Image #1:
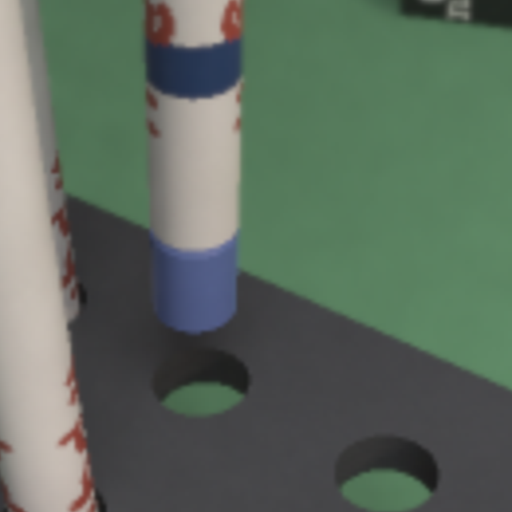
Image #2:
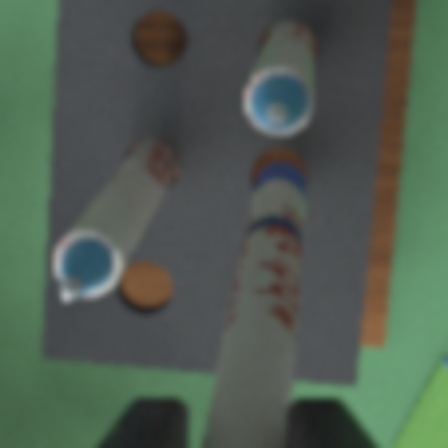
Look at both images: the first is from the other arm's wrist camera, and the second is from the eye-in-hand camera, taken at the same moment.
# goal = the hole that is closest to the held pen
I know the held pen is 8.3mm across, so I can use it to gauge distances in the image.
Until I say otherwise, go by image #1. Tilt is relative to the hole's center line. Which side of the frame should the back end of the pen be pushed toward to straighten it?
Left
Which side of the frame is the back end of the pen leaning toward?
Right
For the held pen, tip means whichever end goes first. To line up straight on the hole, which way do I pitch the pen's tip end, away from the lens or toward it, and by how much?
Toward the lens, 3°
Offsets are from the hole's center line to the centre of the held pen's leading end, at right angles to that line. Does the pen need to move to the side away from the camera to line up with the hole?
No
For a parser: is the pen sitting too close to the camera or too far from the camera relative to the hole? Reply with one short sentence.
It is too far from the camera.
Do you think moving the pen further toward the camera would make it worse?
No
